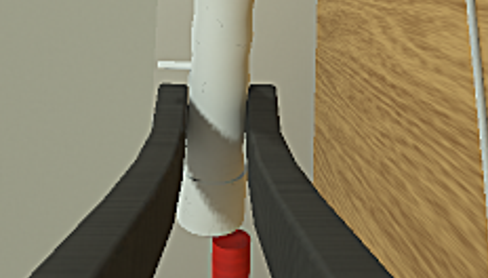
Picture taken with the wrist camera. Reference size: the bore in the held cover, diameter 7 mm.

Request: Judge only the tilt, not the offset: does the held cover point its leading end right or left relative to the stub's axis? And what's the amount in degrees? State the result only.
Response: 2 degrees left
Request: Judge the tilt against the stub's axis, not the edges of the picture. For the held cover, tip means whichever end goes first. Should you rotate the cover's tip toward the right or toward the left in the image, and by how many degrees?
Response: Toward the right, 2°
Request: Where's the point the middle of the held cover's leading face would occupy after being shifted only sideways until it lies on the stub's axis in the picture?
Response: (231, 225)
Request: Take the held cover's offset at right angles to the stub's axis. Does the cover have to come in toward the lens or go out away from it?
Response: in
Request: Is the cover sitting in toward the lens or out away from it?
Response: out
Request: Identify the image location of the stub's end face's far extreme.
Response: (231, 228)
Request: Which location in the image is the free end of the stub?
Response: (231, 238)
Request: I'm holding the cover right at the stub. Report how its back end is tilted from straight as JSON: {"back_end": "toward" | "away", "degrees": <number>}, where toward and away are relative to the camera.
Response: {"back_end": "toward", "degrees": 2}
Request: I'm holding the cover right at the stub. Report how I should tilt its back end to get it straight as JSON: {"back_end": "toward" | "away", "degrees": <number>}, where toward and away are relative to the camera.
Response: {"back_end": "away", "degrees": 2}
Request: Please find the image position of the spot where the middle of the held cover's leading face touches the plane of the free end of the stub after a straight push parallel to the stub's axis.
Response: (210, 230)
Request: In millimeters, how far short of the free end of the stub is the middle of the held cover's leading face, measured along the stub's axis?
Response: 2 mm
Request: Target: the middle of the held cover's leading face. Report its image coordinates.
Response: (210, 217)
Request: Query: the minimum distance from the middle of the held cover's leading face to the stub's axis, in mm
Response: 4
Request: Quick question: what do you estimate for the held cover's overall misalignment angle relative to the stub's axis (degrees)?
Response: 3
